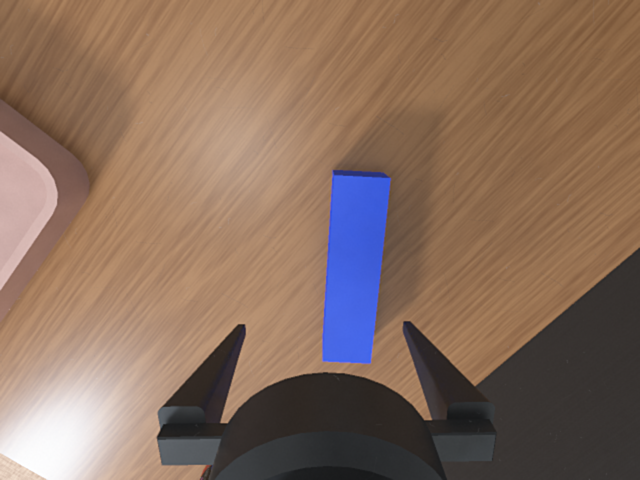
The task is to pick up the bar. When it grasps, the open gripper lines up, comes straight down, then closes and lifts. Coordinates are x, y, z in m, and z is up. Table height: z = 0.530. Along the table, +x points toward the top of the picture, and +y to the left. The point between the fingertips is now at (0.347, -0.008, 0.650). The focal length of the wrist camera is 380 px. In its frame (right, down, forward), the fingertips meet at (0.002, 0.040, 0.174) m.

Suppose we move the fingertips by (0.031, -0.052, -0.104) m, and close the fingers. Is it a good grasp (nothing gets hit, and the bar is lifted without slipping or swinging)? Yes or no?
No
